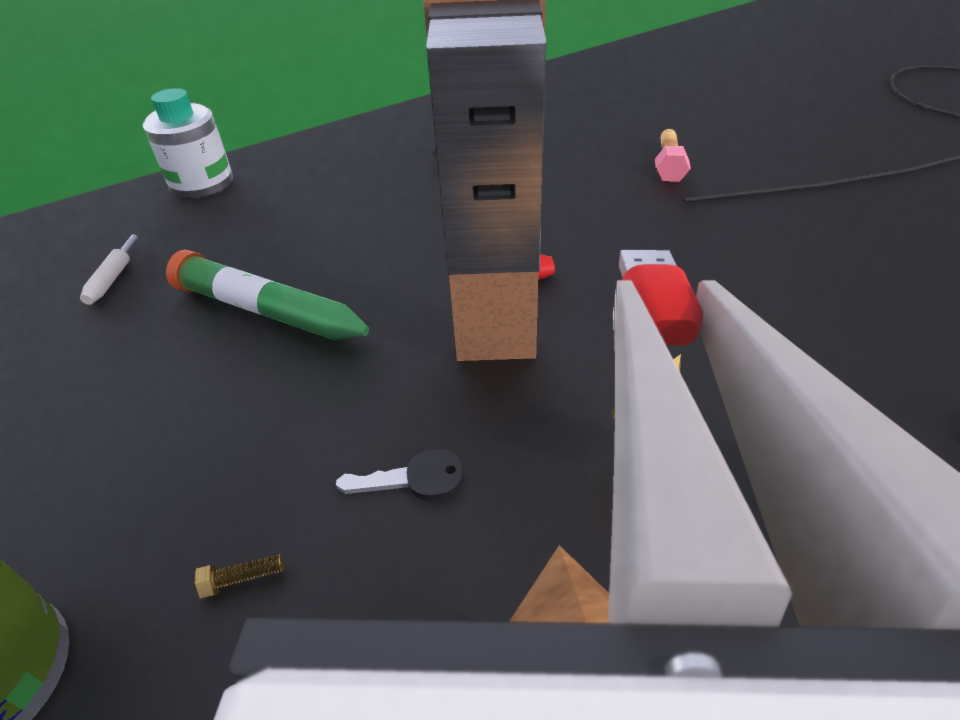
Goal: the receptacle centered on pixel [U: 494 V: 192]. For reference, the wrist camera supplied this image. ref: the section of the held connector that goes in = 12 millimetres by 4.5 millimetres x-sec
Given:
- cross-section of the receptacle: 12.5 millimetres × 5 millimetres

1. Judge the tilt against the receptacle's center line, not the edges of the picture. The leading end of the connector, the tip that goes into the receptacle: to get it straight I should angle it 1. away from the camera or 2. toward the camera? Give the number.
2
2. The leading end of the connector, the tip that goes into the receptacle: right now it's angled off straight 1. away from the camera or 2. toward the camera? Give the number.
1
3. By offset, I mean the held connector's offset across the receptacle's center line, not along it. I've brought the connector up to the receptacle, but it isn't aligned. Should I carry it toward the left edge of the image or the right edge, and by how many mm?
The left edge, 36 mm
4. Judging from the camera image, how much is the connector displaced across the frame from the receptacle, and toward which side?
36 mm toward the right
